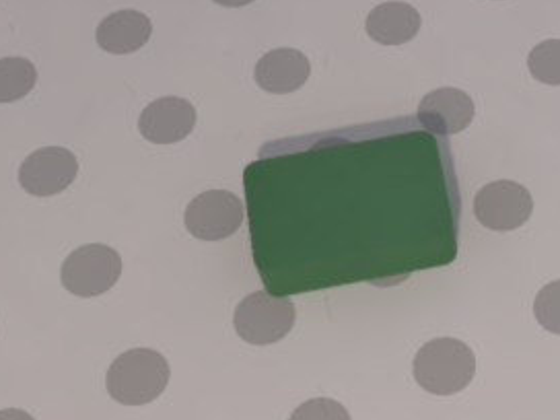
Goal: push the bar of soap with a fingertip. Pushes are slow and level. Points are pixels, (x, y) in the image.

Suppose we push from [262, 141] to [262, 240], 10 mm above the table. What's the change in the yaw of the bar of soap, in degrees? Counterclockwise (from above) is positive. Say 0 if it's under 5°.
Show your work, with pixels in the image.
In the image, it goes mostly down.
The center of mass is at [350, 213].
The push's line passes left of the center of mass.
Pushing down, left of the center of mass, turns it counterclockwise.
Answer: 35
